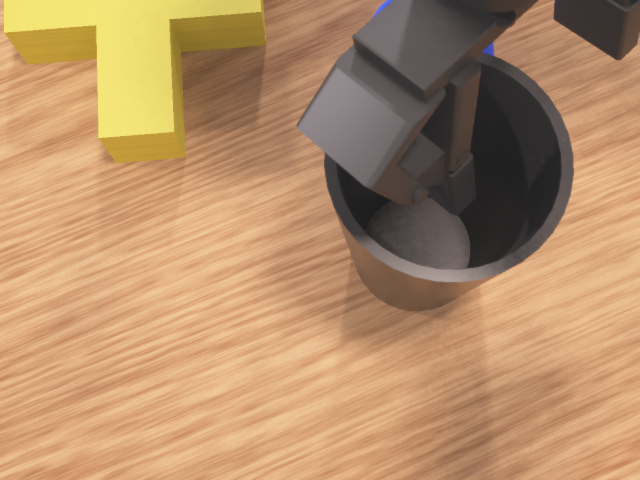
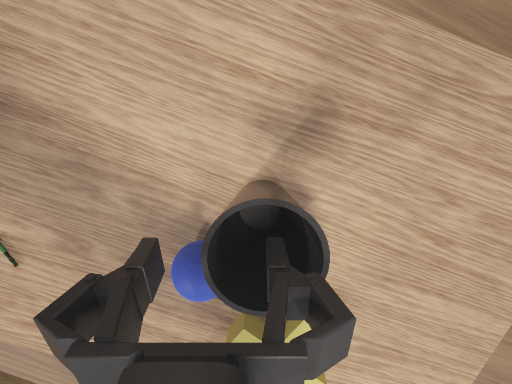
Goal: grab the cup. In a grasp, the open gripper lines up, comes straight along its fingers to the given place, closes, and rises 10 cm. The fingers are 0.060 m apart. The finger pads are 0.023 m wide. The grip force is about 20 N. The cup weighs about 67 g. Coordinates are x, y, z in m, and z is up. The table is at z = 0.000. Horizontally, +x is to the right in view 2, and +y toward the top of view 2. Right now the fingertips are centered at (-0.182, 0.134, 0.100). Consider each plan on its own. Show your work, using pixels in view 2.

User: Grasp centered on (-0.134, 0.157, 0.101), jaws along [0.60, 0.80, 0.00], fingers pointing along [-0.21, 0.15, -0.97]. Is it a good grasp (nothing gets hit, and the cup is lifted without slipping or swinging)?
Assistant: Open fingertips: (267, 256) and (336, 173)
Their height above the table: 0.101 m
Way in: clear.
The fingers overlap it by 0.009 m from their tips.
Width at the pads: 0.006 m
Once gripped, the pads press on it about 15° from head-on.
Weight: about 67 g
Center of mass: (263, 226)
The pads can hold that.
Answer: Yes.

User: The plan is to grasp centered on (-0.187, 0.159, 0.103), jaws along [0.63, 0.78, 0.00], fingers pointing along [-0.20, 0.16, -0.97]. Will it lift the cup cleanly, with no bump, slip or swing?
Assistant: Open fingertips: (170, 252) and (237, 171)
Their height above the table: 0.103 m
Way in: clear.
The fingers overlap it by 0.006 m from their tips.
They meet a corner or a slope.
That's too steep for friction to hold.
Answer: No

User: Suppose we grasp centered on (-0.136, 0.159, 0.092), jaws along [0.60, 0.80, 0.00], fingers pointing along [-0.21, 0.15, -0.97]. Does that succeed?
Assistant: Open fingertips: (262, 247) and (327, 167)
Their height above the table: 0.092 m
Way in: clear.
The fingers overlap it by 0.017 m from their tips.
Width at the pads: 0.006 m
Once gripped, the pads press on it about 15° from head-on.
Weight: about 67 g
Center of mass: (263, 226)
The pads can hold that.
Answer: Yes.
